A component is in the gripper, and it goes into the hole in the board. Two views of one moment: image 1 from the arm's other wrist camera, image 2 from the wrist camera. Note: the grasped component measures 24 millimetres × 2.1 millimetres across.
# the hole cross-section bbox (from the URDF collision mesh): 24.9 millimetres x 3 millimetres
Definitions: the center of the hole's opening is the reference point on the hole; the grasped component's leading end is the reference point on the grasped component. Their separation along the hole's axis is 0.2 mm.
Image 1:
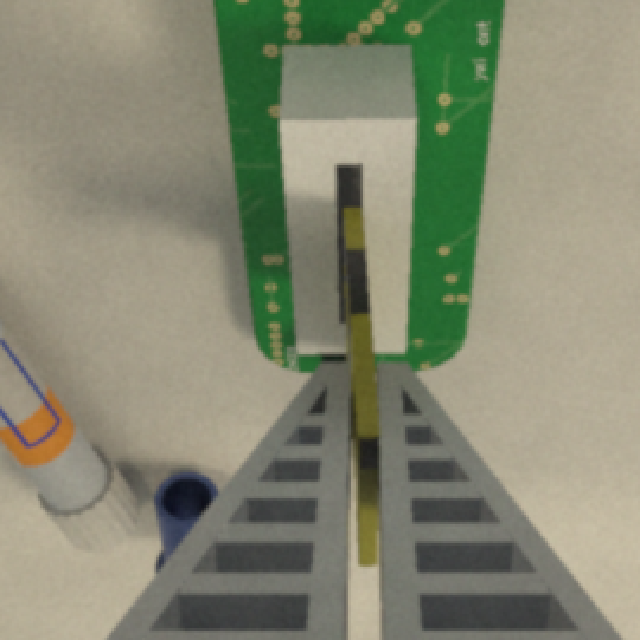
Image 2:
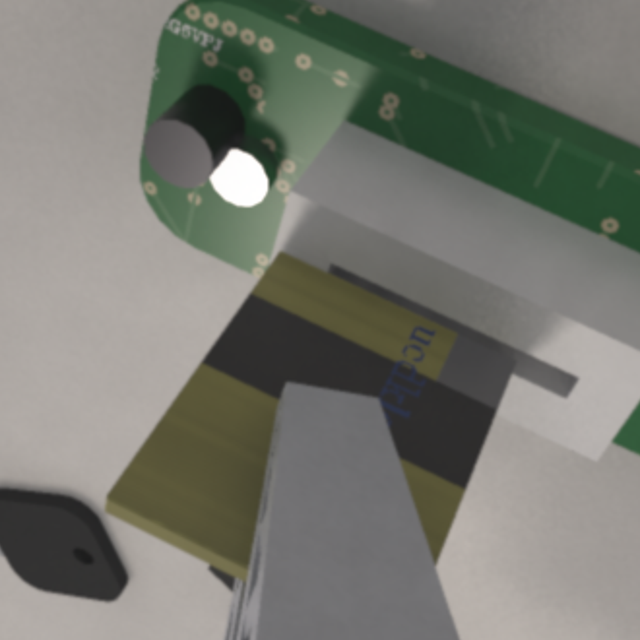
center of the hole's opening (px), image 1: [350, 250]
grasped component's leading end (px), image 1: [353, 284]
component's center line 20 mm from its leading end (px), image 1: [362, 414]
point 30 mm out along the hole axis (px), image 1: [352, 458]
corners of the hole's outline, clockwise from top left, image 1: [334, 163], [362, 163], [362, 323], [339, 323]
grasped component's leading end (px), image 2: [394, 311]
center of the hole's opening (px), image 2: [448, 331]
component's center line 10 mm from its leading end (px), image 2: [356, 381]
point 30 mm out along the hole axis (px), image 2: [334, 576]
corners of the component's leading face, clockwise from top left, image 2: [280, 249], [517, 359], [509, 374], [276, 265]
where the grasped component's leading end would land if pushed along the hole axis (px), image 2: [395, 310]
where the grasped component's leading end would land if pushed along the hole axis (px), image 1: [353, 282]

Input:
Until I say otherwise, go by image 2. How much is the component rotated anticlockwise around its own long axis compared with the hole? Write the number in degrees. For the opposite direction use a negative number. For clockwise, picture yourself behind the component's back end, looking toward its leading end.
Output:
0

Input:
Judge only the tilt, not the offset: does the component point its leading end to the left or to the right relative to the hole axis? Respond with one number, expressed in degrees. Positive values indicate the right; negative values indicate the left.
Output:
0

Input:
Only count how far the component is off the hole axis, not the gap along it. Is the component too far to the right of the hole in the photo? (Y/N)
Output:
N

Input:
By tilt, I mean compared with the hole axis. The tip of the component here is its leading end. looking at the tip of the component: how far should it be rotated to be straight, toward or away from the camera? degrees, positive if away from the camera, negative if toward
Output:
+2°

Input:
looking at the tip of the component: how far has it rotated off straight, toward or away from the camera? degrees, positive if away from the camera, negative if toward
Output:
-2°
